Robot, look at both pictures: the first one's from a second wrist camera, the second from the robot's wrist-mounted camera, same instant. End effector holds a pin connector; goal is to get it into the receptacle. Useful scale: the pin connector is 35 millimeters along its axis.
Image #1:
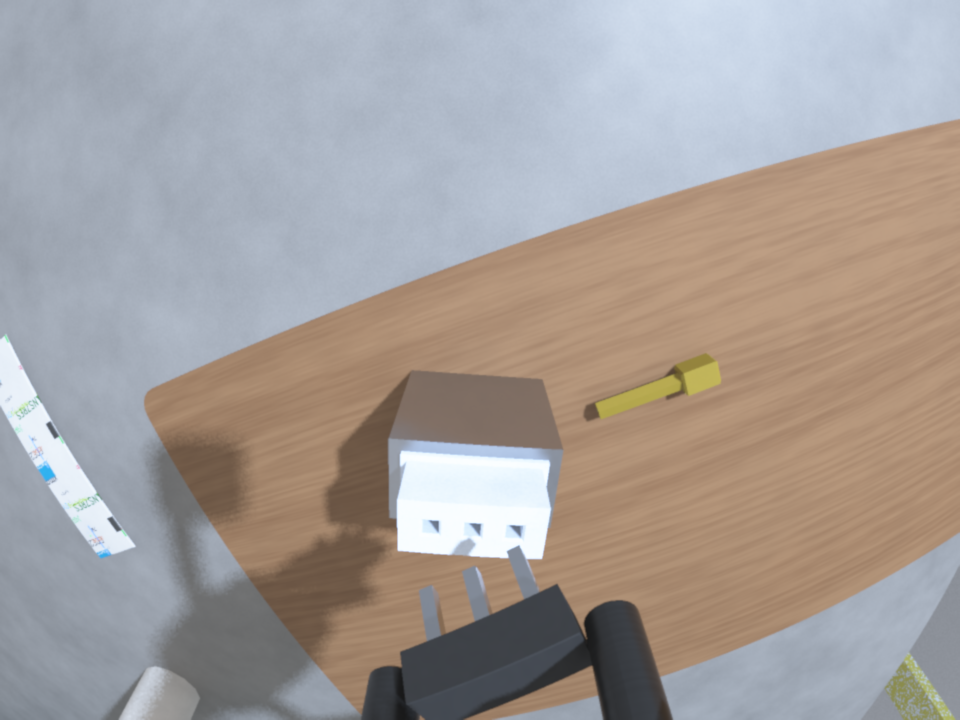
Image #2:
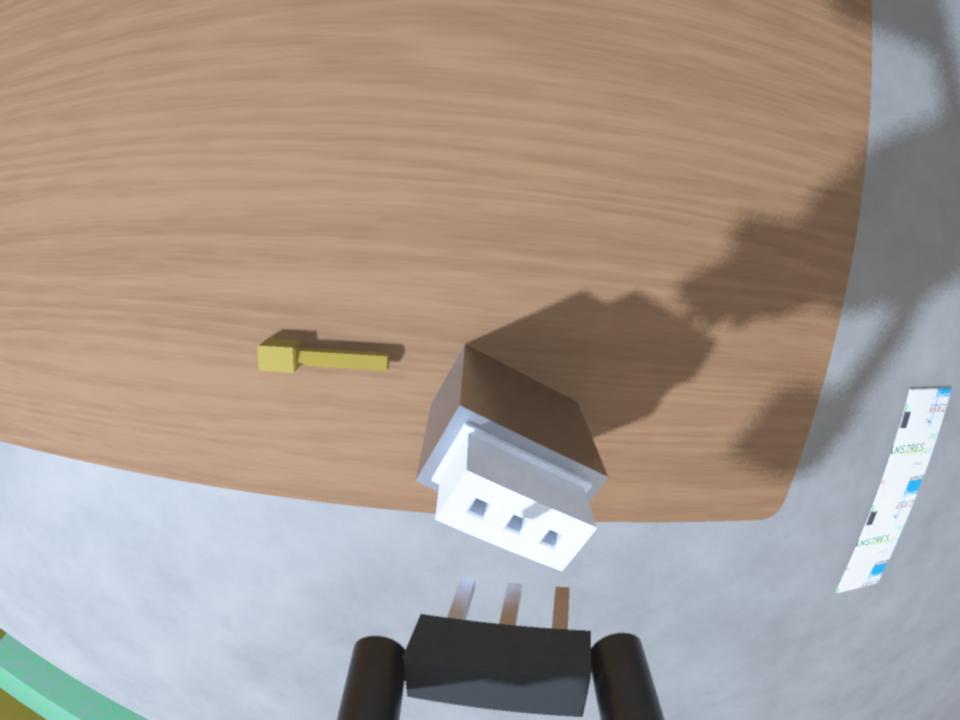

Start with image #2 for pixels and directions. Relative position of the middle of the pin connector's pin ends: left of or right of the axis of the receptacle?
Left
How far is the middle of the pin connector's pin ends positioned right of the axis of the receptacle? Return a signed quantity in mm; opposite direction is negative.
-2.2
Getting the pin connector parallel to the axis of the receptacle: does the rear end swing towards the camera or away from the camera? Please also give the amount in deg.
6.7 degrees away
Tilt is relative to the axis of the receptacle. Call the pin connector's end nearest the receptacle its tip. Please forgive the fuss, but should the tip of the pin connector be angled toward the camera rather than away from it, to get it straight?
Yes
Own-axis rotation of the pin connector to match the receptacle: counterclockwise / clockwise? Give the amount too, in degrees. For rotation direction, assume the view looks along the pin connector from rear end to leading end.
28.6 degrees clockwise
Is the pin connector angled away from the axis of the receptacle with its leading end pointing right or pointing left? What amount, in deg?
9.0 degrees right
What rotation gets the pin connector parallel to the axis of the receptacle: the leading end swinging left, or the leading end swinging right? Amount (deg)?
9.0 degrees left
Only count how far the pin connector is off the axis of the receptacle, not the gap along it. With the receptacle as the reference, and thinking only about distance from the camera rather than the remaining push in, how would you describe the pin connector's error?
Further from the camera than the target
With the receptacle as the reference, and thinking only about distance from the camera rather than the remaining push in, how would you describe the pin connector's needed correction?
Closer to the camera
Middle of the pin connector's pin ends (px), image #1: (471, 572)
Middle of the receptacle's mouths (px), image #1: (472, 531)
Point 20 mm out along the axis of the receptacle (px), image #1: (471, 578)
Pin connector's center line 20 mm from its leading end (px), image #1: (488, 632)
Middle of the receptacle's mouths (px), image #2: (517, 524)
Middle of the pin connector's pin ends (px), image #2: (514, 588)
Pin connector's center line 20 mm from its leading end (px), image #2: (504, 641)
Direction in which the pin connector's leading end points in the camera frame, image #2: [0.17, -0.23, 0.96]
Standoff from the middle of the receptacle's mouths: 22.5 mm
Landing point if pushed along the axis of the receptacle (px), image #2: (510, 535)
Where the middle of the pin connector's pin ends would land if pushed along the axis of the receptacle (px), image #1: (472, 519)
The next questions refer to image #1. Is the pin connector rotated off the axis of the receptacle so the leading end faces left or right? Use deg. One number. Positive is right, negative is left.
-11.2
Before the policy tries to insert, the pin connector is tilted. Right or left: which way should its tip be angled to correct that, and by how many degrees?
Right, 11.2 degrees
